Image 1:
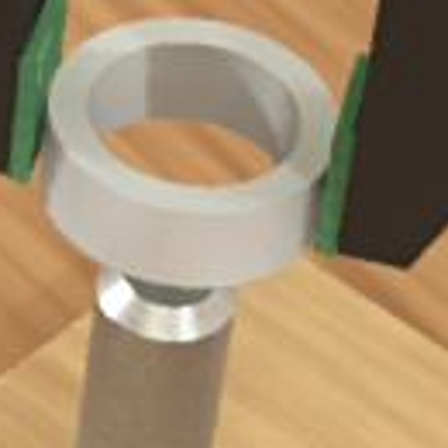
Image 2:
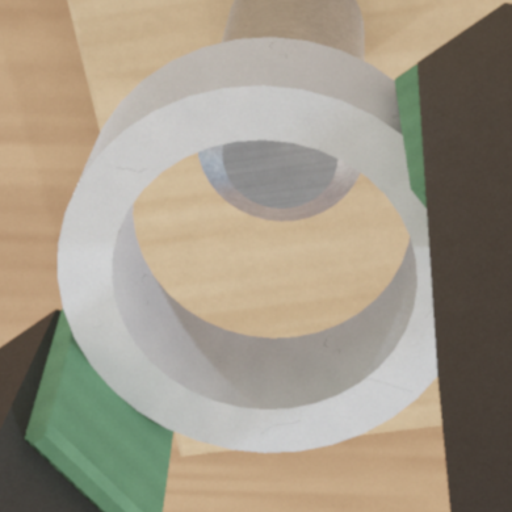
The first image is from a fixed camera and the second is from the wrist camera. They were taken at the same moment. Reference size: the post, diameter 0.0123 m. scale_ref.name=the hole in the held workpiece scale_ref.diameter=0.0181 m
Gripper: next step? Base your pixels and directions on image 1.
It's lined up and straight, so slide it straight on.

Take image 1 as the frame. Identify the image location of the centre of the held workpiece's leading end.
(182, 189)

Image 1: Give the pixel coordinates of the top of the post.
(169, 274)

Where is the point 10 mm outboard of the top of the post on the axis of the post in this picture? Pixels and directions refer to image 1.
(182, 189)

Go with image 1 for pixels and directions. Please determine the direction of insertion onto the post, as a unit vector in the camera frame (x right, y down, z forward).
[-0.05, 0.75, 0.66]

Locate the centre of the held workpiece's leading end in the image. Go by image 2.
(272, 217)

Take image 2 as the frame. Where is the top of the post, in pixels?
(280, 156)

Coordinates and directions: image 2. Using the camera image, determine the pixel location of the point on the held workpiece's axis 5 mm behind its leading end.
(267, 252)

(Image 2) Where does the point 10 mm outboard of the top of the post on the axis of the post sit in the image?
(272, 217)

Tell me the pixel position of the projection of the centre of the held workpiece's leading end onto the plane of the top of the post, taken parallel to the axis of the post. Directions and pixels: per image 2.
(279, 156)

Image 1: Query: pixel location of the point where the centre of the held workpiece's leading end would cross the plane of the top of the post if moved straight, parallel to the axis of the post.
(169, 274)

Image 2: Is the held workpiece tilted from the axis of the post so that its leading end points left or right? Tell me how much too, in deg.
0°
